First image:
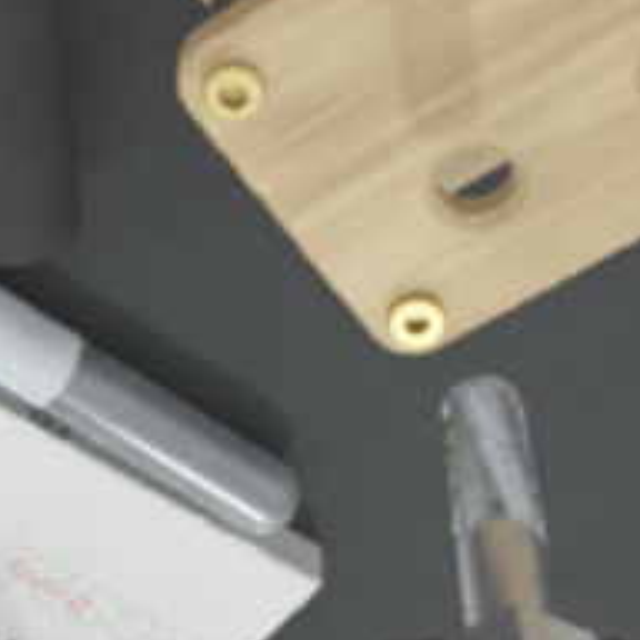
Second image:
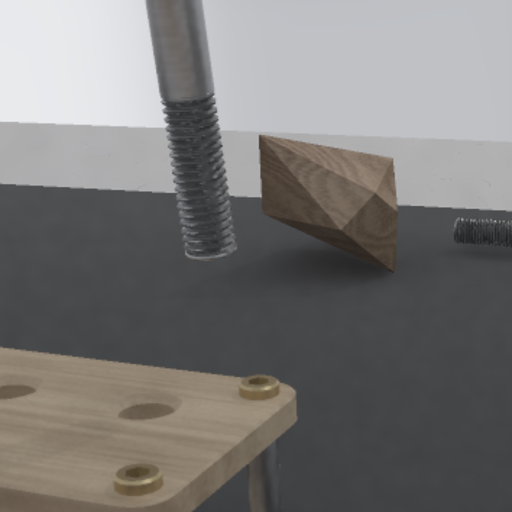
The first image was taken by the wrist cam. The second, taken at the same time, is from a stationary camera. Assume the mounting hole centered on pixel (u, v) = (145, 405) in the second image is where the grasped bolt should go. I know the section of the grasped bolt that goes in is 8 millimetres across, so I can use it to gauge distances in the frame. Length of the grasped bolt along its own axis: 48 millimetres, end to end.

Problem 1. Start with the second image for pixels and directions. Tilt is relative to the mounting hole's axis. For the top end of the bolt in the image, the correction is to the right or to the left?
right

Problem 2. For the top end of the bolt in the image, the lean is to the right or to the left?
left

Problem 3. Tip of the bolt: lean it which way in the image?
Left

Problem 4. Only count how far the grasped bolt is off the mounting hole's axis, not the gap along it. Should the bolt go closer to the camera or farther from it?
Closer

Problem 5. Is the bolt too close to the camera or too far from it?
Too far

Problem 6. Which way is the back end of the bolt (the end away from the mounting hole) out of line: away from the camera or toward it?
Toward it

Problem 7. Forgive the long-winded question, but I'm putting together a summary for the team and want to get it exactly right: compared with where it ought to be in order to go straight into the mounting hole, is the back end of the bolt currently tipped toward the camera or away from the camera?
Toward

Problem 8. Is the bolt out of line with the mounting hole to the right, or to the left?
right

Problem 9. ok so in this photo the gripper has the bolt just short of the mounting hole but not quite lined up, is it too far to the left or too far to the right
too far to the right

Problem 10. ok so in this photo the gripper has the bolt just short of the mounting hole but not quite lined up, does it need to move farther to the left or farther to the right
farther to the left
